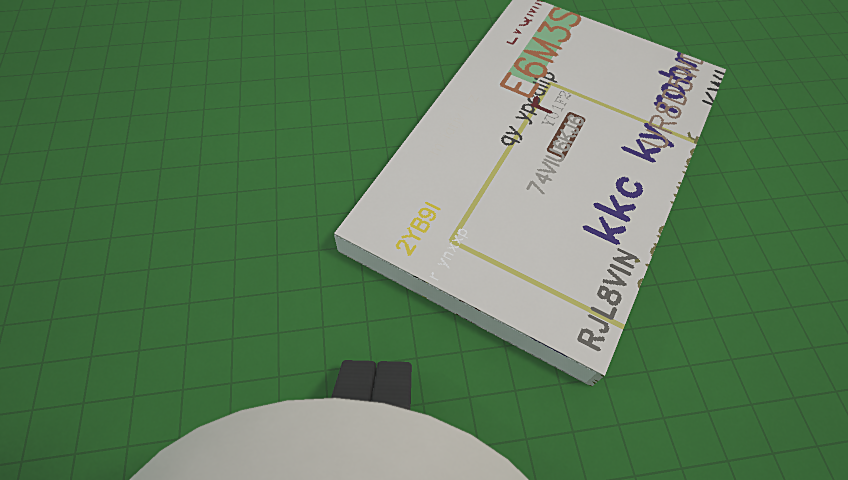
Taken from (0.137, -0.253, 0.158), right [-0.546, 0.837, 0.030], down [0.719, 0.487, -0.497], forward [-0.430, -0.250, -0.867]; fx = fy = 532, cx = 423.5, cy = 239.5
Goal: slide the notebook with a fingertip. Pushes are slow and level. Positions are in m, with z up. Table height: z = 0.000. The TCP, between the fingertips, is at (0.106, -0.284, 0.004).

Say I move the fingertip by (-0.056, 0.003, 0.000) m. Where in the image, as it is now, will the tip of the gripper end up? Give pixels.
(482, 240)

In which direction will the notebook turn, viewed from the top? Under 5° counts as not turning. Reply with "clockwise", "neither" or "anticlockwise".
neither
